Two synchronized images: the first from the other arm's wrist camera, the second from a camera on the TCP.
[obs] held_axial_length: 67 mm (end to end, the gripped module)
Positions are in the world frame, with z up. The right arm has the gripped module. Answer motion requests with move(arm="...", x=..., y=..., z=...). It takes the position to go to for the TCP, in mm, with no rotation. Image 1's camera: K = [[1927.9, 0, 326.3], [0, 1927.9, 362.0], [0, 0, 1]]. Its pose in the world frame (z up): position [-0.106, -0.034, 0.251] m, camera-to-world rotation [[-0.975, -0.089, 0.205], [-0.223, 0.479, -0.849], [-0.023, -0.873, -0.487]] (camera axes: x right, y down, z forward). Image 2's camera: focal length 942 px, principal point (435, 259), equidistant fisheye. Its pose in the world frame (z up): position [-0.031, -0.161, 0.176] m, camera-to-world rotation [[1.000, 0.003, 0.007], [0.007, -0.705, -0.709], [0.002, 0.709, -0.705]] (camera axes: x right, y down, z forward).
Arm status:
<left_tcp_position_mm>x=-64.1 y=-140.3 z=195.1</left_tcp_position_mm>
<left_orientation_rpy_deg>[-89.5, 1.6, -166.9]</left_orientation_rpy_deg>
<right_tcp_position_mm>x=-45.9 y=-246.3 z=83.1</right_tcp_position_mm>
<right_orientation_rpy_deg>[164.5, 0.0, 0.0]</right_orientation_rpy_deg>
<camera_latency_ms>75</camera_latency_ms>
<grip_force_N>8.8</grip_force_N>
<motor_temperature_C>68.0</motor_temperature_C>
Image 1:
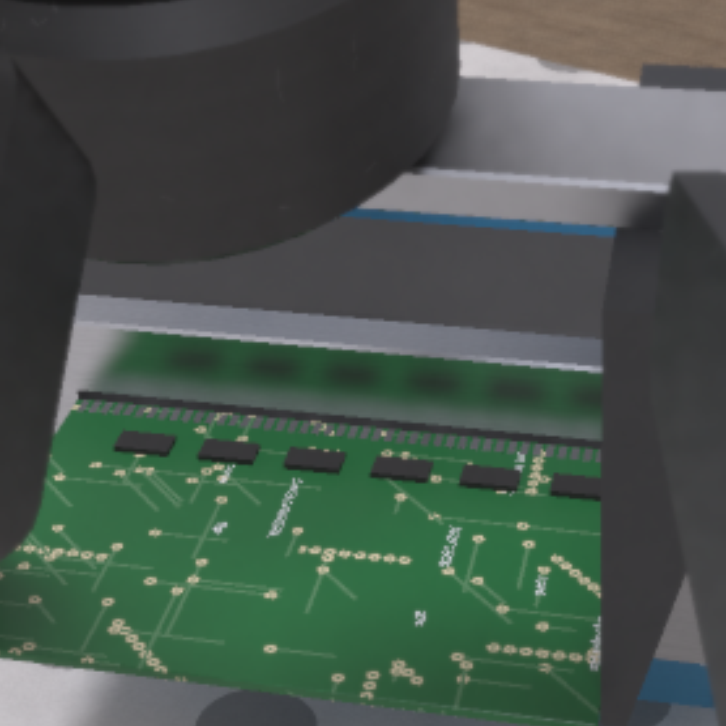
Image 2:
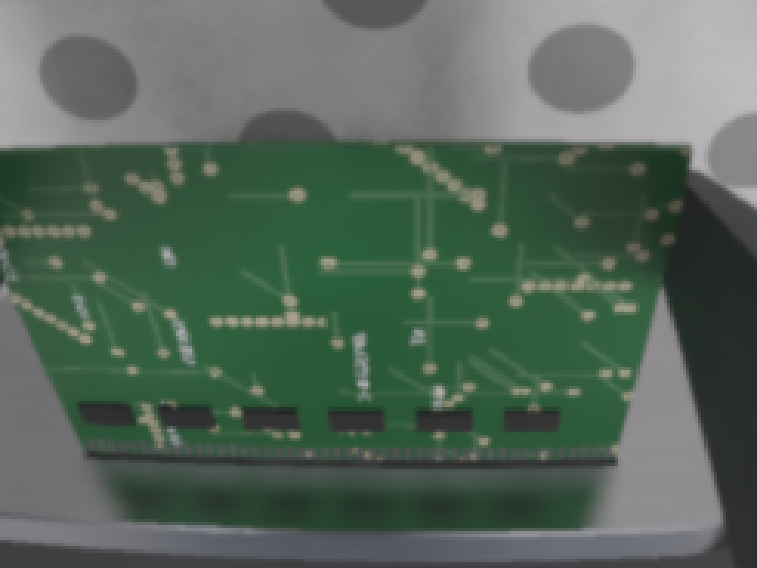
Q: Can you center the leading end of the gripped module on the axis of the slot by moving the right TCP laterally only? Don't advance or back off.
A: move(arm="right", x=-45.7, y=-246.3, z=83.2)
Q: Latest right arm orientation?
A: [164.5, 0.0, 0.0]
